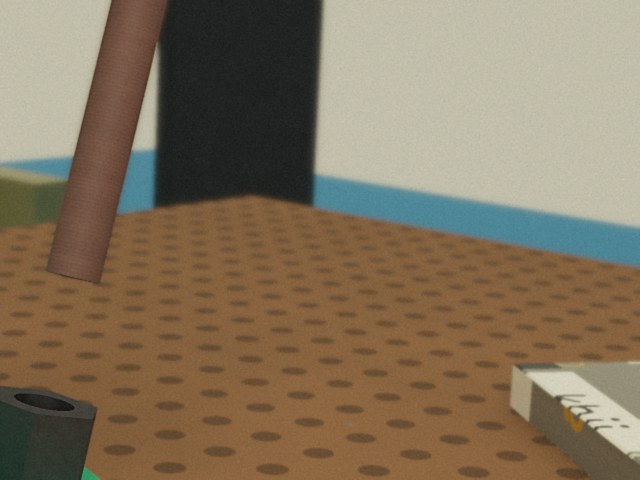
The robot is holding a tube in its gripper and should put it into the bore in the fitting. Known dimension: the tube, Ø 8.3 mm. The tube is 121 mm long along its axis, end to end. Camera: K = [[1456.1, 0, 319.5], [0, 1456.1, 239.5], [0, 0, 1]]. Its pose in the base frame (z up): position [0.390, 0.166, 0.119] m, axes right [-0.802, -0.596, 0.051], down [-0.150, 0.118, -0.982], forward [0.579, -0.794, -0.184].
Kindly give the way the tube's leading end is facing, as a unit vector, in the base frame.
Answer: [-0.02, 0.31, -0.95]

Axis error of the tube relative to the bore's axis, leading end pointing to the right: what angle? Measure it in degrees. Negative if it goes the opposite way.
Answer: -1

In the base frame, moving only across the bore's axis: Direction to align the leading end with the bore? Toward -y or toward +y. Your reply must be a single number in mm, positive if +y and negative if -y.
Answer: 0.1

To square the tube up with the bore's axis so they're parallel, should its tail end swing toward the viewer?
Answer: yes

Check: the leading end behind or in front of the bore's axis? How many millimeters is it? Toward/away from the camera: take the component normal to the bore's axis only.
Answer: behind, 0.1 mm

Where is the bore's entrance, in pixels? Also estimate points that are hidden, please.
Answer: (44, 402)

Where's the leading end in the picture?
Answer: (72, 277)

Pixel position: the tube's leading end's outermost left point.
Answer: (45, 271)

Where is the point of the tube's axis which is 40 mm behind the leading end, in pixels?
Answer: (134, 20)

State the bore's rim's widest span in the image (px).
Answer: 62 px

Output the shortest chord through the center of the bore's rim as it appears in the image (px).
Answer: 13 px

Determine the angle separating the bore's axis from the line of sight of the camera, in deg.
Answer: 78°

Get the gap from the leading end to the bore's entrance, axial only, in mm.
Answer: 19.2 mm

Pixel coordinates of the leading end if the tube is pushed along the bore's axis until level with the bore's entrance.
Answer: (44, 401)
